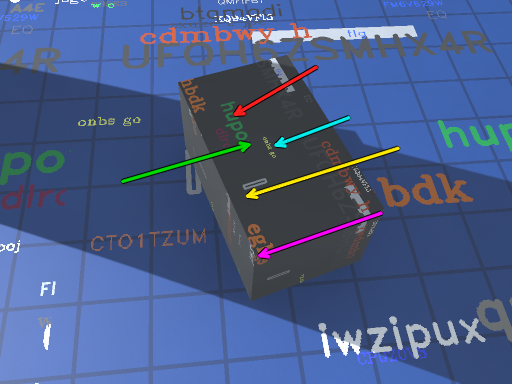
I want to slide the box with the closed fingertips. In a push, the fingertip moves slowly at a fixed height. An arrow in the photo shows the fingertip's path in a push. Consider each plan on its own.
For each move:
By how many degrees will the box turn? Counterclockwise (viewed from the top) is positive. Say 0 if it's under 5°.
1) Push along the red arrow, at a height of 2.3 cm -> 33
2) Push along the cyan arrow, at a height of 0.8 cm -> 22
